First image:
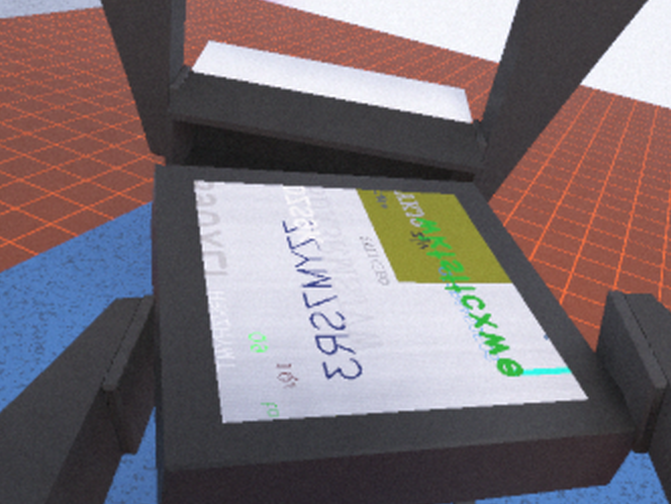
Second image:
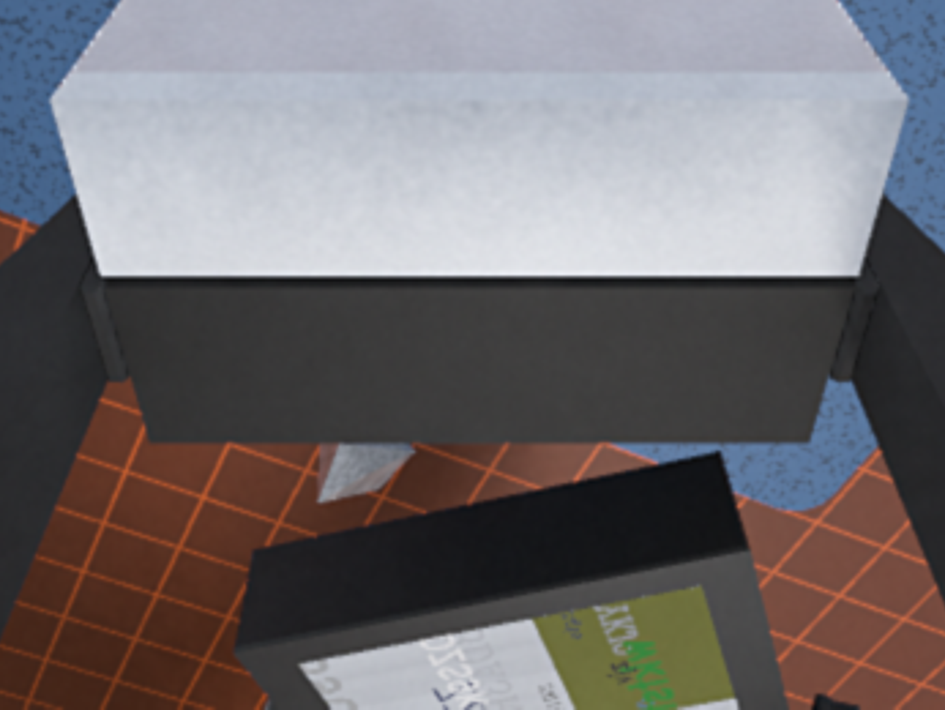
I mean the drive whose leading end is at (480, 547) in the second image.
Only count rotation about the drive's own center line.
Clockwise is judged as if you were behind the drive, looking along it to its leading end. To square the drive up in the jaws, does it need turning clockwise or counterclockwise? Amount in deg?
14.6° counterclockwise
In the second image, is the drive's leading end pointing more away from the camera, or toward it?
toward
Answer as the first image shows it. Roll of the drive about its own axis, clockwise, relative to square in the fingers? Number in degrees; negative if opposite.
14.6
